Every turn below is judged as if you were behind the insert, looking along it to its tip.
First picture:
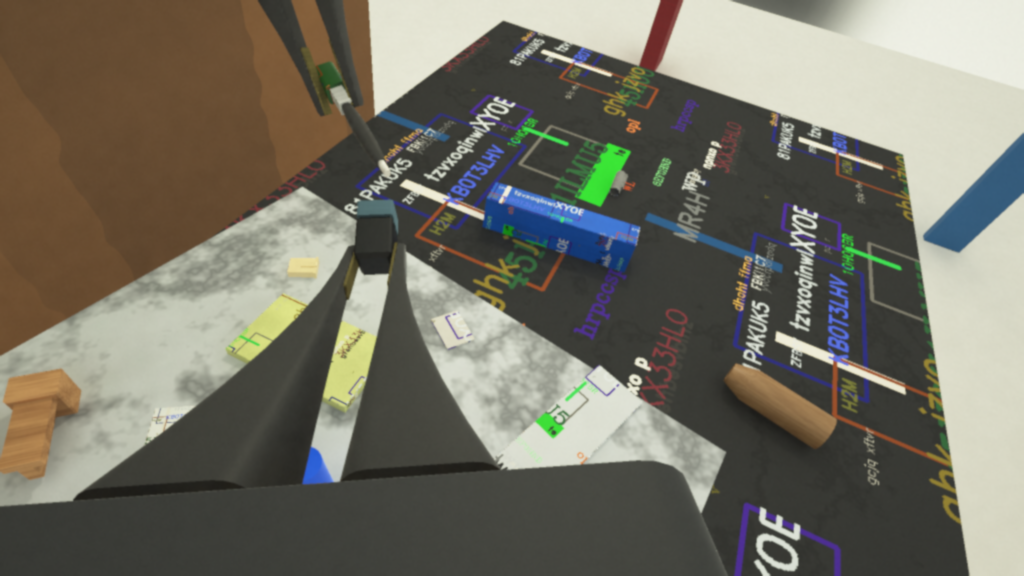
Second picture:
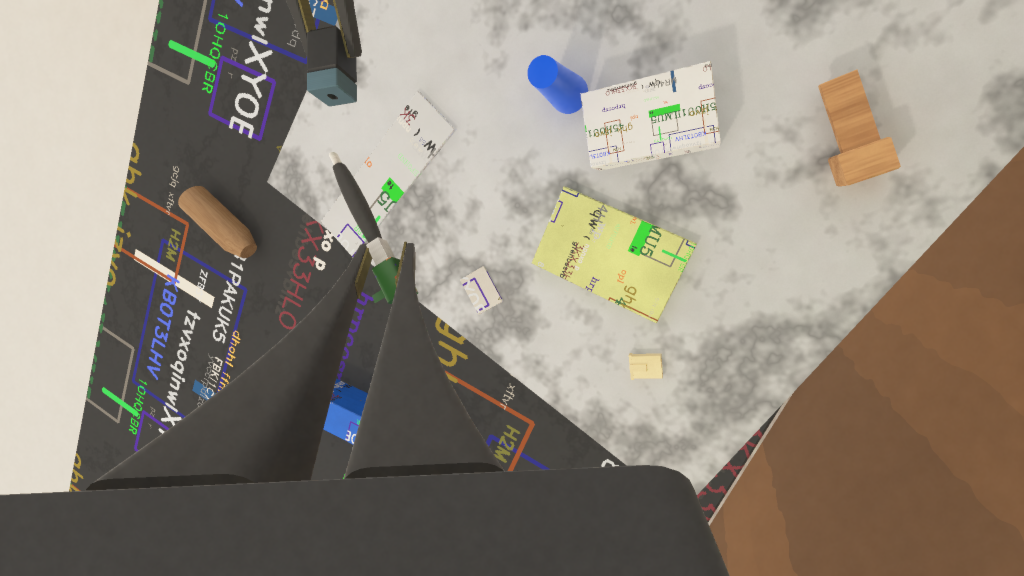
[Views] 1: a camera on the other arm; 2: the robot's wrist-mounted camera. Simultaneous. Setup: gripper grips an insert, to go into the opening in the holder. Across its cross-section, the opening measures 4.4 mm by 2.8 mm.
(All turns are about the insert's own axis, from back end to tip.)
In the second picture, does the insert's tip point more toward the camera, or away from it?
Away

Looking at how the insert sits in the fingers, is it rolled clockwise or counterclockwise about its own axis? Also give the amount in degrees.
Counterclockwise, 21°
